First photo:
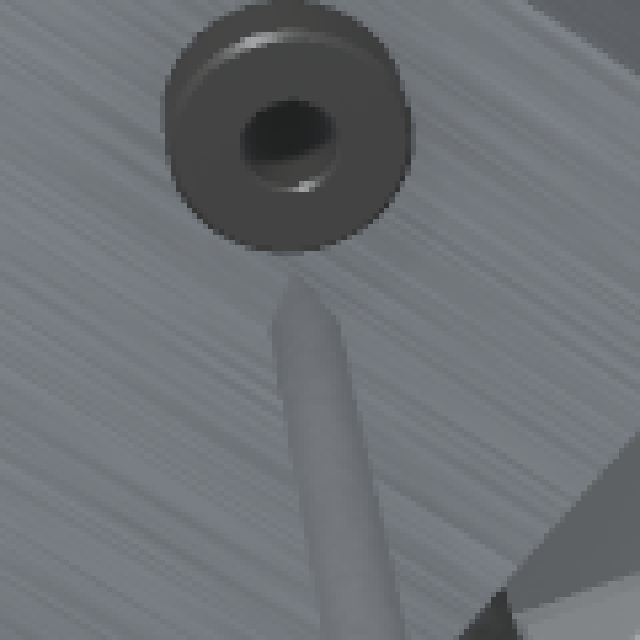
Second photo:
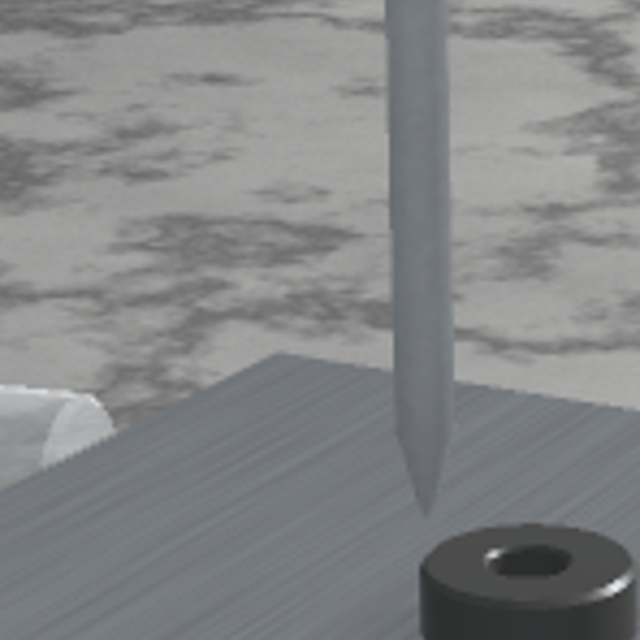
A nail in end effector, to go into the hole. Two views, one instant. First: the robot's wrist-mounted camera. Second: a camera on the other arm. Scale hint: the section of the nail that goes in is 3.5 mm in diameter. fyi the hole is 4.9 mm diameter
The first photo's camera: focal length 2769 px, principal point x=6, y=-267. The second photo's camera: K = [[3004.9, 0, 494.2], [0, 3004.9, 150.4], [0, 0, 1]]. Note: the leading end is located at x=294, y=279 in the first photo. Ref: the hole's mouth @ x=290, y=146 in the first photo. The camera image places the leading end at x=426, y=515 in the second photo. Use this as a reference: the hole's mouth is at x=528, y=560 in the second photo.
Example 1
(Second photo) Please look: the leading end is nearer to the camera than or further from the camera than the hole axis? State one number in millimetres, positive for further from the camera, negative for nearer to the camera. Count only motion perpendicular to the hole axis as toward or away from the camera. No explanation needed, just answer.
-1
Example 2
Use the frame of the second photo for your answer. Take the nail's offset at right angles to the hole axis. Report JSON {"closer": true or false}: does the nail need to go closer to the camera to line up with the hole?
{"closer": false}
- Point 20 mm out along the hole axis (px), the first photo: x=334, y=349
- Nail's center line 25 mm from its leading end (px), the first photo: x=352, y=571
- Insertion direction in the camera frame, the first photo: [0.00, -0.31, 0.95]
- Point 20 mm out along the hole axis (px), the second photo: x=524, y=233
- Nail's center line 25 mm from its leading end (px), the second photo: x=418, y=98
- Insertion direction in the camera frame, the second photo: [0.01, 0.97, 0.24]
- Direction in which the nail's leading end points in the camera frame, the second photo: [0.01, 0.97, 0.24]
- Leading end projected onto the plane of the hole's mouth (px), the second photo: x=427, y=566
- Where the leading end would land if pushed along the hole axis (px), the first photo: x=288, y=248
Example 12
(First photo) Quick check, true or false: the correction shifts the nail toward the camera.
True
